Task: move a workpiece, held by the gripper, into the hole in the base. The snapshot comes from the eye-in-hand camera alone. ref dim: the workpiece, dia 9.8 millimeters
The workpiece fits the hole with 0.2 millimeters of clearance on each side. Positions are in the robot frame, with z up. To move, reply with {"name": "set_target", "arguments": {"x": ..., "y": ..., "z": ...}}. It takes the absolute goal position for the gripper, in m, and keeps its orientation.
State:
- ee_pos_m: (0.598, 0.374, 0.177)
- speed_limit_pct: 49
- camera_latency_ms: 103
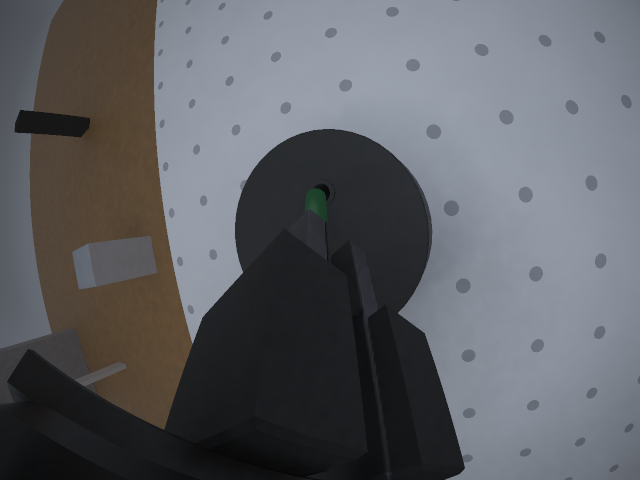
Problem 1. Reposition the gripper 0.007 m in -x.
{"name": "set_target", "arguments": {"x": 0.591, "y": 0.374, "z": 0.177}}
